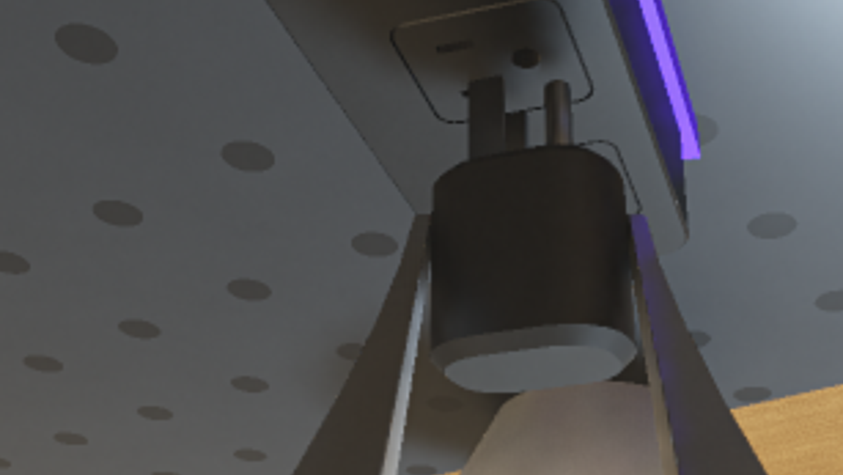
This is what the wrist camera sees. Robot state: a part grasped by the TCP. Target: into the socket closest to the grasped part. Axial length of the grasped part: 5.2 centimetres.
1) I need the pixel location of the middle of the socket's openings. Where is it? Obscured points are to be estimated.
[494, 64]
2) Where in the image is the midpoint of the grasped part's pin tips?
[525, 91]
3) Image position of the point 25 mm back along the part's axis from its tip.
[529, 217]
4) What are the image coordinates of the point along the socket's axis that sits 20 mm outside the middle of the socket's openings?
[490, 154]
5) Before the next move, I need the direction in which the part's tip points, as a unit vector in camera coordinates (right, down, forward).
[-0.03, -0.88, 0.47]
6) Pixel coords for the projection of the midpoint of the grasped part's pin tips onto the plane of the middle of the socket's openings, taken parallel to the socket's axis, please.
[526, 75]
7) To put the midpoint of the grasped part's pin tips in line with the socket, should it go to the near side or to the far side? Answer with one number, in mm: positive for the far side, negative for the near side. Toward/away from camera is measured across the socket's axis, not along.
-2.7
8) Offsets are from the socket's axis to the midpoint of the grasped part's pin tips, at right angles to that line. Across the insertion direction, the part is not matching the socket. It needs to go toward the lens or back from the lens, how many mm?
Toward the lens, 2.7 mm.
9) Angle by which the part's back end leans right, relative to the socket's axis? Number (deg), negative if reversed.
2.8
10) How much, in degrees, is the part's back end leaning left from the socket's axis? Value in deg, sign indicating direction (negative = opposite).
-2.8
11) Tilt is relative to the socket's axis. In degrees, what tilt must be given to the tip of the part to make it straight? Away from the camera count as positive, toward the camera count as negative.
+7.2°
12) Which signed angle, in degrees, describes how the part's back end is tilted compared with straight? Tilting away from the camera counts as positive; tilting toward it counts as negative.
+7.2°
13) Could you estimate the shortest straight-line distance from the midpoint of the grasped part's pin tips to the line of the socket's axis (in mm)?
6.4
